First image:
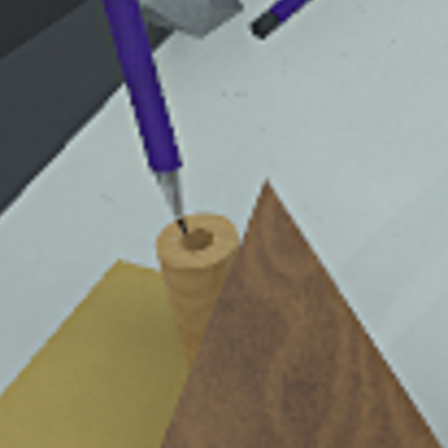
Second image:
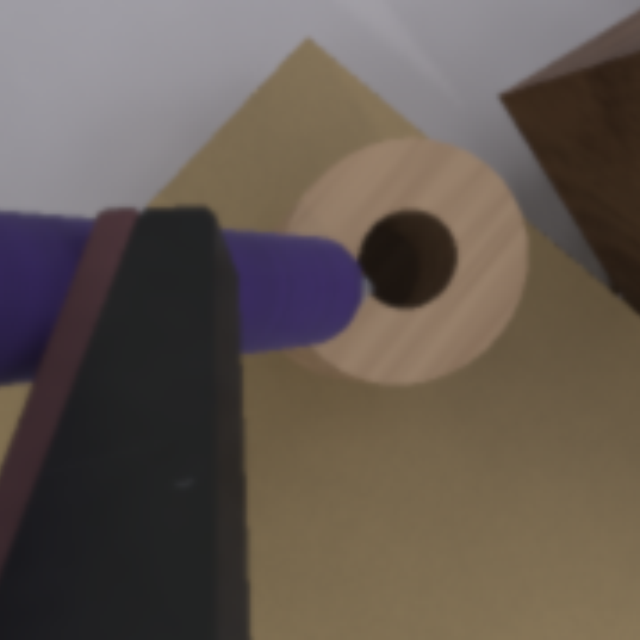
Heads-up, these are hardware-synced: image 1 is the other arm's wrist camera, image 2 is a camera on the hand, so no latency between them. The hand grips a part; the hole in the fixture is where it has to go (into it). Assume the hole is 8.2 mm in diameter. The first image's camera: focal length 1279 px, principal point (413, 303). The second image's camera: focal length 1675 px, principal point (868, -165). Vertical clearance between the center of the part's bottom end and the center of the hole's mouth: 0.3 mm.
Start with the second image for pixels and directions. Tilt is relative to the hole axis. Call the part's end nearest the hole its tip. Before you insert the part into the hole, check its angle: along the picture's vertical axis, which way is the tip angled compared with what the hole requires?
Up

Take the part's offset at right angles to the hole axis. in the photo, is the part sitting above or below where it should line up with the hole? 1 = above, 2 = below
2

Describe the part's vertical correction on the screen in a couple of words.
Move it up

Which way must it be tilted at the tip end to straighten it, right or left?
left

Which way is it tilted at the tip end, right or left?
right

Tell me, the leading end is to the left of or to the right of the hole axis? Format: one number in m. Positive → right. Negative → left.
-0.0029
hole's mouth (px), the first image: (196, 240)
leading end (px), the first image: (184, 233)
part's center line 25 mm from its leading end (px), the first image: (157, 135)
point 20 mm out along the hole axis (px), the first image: (180, 175)
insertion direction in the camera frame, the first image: [0.07, 0.71, 0.70]
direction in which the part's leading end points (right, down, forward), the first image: [0.18, 0.89, 0.42]
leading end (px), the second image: (369, 289)
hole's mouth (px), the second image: (408, 258)
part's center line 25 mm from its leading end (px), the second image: (275, 291)
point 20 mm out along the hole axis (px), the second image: (444, 244)
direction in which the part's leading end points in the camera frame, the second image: [-0.03, 0.26, 0.97]
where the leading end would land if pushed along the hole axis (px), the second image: (369, 289)
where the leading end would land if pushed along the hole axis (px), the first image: (185, 234)

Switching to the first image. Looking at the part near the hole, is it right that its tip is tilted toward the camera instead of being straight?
Yes

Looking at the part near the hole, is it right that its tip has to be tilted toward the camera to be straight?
No
